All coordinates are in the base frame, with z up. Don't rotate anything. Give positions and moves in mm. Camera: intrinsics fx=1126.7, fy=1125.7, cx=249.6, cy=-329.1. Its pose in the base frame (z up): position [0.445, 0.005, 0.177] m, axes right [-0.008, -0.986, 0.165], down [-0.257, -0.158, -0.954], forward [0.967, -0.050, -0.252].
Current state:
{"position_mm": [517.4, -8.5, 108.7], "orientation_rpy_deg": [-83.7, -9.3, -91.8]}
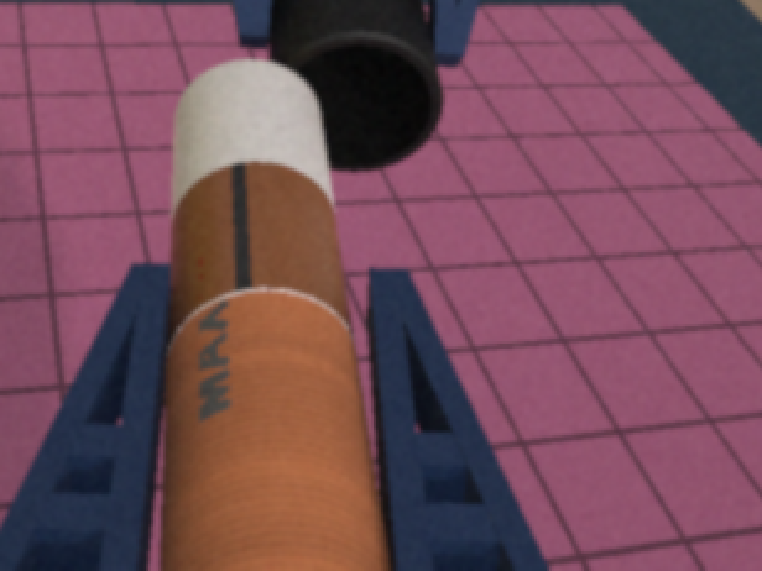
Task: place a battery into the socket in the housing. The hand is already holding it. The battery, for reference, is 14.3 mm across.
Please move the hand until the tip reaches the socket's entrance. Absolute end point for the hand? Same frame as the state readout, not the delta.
[517.8, -18.9, 111.6]
